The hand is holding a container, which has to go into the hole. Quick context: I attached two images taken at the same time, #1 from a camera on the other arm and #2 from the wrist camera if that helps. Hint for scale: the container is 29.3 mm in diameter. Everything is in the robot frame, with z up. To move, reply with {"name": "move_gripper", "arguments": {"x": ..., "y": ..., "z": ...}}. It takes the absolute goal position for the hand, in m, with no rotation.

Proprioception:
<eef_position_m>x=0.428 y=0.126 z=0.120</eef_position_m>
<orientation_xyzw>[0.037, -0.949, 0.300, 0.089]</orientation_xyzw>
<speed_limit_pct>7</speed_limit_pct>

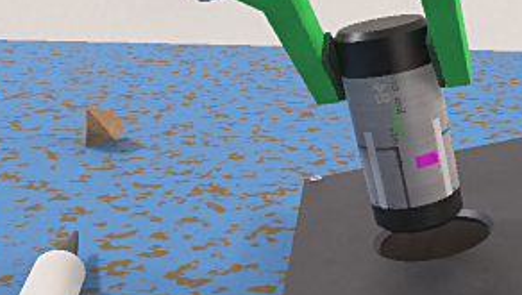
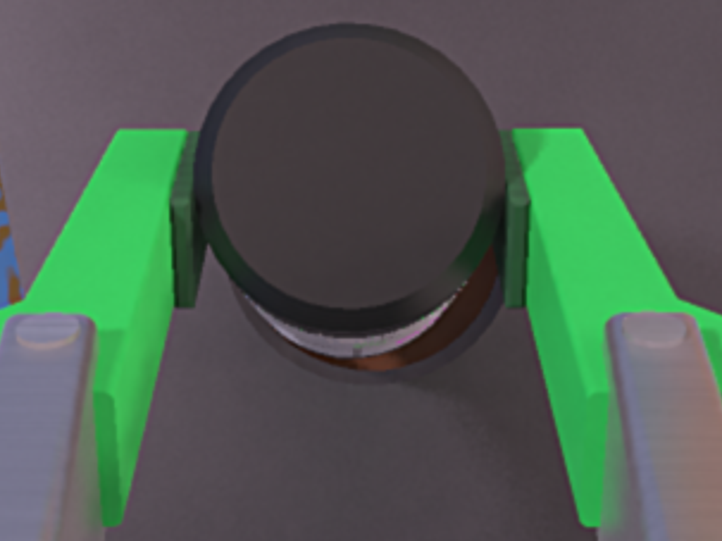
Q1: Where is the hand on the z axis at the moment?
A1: 0.120
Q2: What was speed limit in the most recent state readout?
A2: 7%
